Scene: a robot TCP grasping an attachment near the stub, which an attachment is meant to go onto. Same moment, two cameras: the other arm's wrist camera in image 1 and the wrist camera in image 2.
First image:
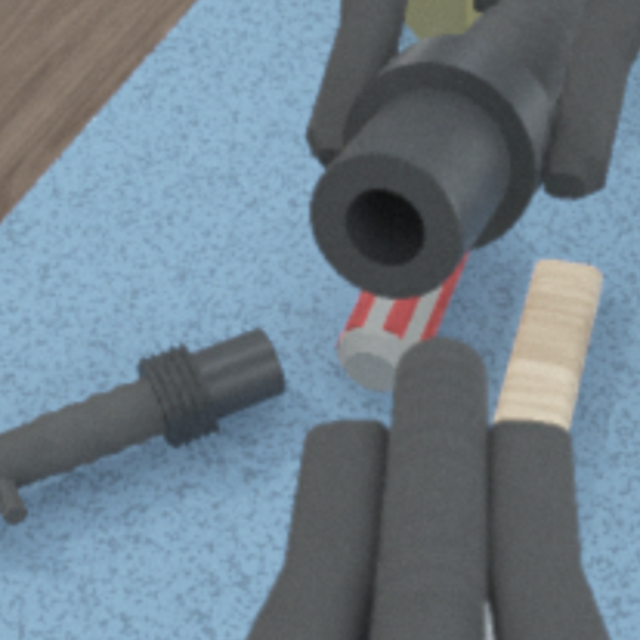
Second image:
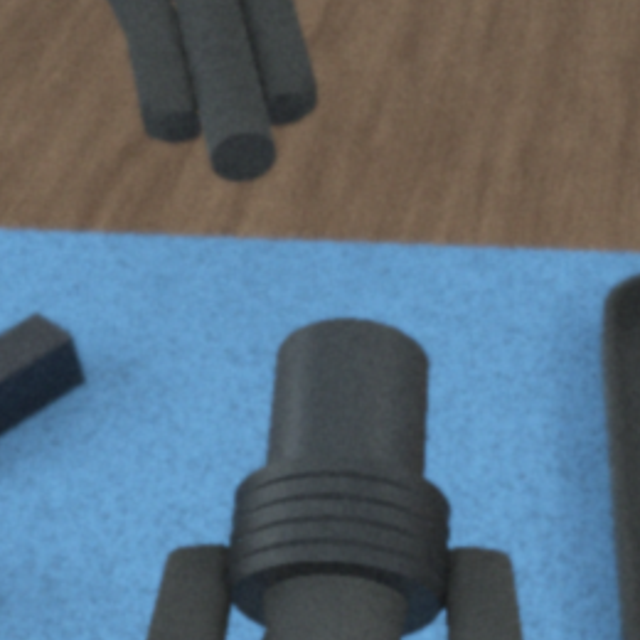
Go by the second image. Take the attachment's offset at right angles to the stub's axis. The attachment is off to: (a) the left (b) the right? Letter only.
b
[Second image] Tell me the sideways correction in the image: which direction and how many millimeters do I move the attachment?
Left, 6.2 mm
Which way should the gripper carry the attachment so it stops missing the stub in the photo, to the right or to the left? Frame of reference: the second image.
It should carry it to the left.
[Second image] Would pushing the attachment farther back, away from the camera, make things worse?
Yes
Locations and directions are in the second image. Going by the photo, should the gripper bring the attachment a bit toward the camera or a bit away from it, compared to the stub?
A bit toward the camera, 1.7 mm.
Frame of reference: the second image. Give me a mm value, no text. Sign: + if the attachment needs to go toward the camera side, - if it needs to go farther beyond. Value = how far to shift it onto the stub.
1.7
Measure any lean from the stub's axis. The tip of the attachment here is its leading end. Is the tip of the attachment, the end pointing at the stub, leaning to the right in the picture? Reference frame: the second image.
Yes
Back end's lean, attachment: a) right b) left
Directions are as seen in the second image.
b
